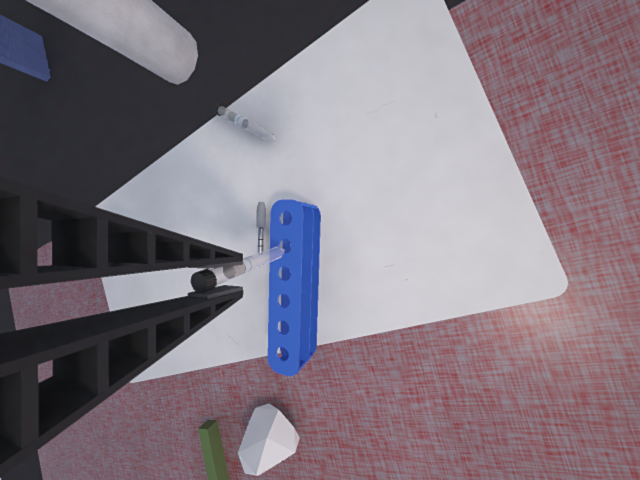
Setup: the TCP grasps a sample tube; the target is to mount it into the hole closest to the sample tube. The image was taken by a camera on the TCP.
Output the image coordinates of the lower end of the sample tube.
[283, 250]
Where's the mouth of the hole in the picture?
[284, 246]
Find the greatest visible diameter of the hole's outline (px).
14
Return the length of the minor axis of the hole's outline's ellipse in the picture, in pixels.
12
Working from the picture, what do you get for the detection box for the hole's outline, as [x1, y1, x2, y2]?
[278, 239, 290, 253]
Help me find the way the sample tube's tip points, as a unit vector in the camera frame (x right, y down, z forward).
[0.40, -0.17, 0.90]
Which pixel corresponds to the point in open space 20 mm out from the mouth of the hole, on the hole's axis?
[272, 247]
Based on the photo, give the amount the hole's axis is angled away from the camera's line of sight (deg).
30
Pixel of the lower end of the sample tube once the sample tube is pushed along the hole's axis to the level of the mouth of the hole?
[285, 250]
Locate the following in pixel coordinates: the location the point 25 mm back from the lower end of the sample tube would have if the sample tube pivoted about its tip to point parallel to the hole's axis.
[267, 252]
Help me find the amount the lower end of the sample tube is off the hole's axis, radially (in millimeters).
4
